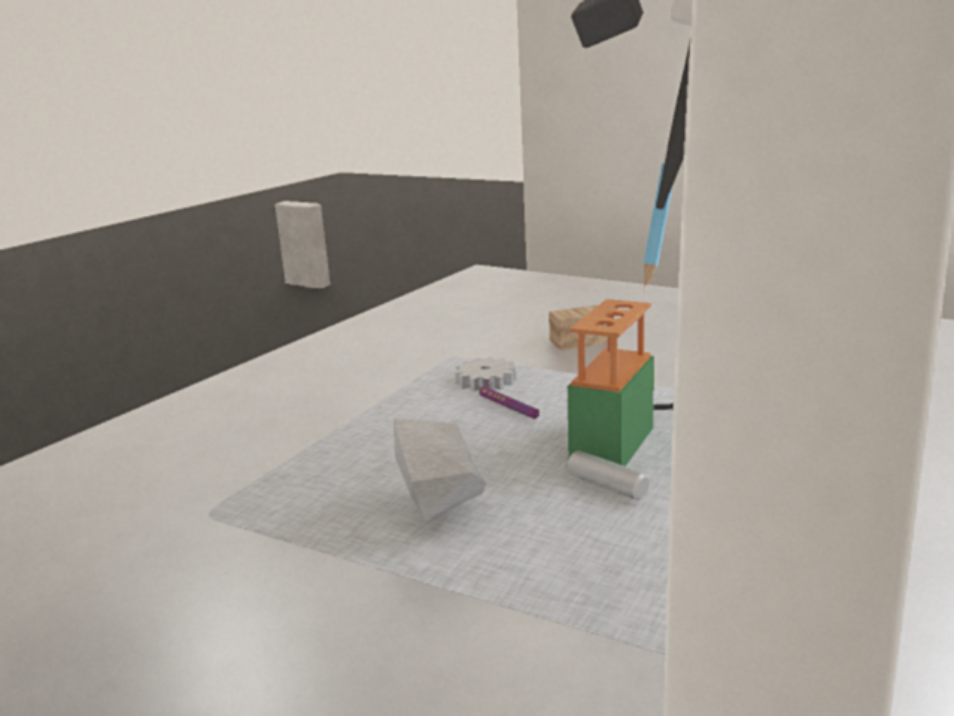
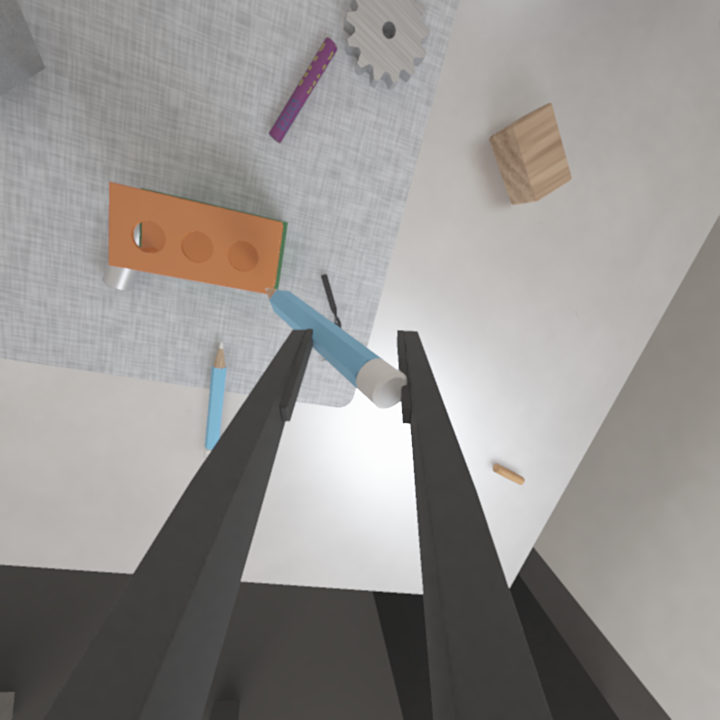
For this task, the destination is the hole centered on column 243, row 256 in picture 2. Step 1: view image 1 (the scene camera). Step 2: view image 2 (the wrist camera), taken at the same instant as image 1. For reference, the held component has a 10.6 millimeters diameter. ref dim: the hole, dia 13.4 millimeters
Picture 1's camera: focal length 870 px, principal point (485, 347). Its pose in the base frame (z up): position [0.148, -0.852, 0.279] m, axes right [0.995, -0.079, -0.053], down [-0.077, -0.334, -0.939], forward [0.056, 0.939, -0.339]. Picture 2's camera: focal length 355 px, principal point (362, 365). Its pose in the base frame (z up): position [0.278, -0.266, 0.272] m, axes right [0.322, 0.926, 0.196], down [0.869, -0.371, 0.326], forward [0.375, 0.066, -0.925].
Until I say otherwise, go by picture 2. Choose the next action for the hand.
Swing the held component's rear end 20 deg left and 8 deg up in the image, pivoting on its leading end. Shift the held component 10 mm left and 14 mm up in the image. Then slide it straight in.
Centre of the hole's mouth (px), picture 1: (623, 306)
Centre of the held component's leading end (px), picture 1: (645, 292)
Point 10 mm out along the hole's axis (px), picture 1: (623, 292)
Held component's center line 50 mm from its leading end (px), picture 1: (658, 220)
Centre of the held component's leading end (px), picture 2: (266, 289)
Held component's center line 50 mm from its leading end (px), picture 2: (312, 326)
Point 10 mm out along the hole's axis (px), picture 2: (240, 257)
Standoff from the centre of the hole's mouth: 8 mm
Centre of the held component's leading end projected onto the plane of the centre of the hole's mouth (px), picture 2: (267, 286)
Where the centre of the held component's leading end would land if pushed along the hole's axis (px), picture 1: (645, 303)

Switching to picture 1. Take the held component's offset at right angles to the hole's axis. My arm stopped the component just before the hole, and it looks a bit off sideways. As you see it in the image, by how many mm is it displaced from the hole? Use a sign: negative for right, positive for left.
-15 mm

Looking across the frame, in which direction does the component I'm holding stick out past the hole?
To the right.
